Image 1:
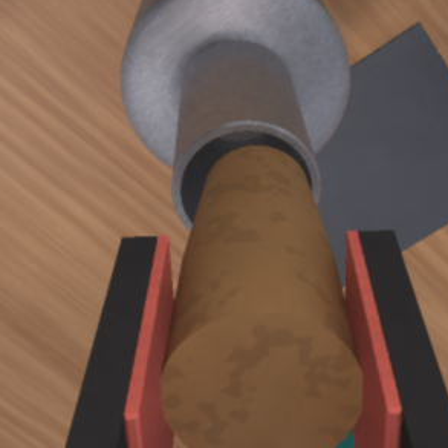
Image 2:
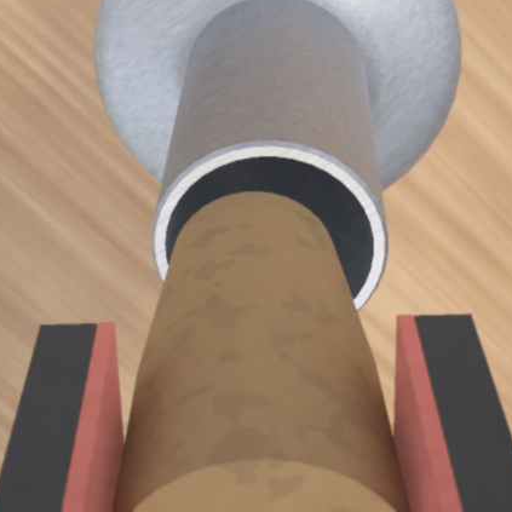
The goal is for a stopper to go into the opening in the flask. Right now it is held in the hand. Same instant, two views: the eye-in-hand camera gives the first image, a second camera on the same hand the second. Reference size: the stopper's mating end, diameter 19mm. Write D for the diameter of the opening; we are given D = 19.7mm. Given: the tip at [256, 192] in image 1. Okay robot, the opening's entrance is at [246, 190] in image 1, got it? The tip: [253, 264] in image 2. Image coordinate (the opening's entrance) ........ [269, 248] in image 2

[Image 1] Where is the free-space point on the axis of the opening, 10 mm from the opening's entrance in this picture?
[250, 227]

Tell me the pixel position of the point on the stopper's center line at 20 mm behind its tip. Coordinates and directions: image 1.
[258, 277]

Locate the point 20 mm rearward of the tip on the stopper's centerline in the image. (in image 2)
[257, 400]

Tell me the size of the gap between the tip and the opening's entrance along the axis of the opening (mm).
1.6 mm

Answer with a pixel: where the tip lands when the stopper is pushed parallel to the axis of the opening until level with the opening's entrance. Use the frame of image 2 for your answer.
[254, 254]

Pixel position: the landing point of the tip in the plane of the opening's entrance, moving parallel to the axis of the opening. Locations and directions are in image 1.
[255, 186]

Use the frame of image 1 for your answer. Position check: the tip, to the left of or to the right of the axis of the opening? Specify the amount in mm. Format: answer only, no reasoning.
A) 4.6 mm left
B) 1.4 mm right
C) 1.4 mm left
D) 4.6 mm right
B

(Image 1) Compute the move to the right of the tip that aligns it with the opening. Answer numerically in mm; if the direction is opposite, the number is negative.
-1.4

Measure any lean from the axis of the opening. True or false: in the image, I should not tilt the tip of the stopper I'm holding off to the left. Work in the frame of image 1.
False

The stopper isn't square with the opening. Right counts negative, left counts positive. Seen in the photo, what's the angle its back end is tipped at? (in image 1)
3°

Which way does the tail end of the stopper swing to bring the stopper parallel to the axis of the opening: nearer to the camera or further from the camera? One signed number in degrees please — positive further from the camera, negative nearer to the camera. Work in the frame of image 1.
-1

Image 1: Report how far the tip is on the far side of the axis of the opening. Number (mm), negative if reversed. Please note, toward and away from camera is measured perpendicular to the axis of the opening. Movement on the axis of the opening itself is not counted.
-0.6
